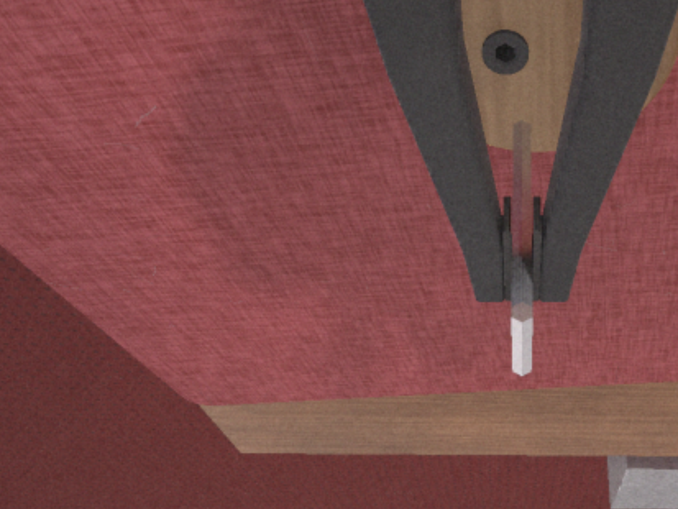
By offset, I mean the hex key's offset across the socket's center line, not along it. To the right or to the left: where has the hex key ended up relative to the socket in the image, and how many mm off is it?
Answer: To the right, 5.1 mm

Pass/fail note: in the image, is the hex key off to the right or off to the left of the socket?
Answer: Off to the right

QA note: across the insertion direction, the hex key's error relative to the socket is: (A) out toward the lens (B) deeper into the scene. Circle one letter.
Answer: B

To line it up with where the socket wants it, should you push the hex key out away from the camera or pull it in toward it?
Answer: Pull in
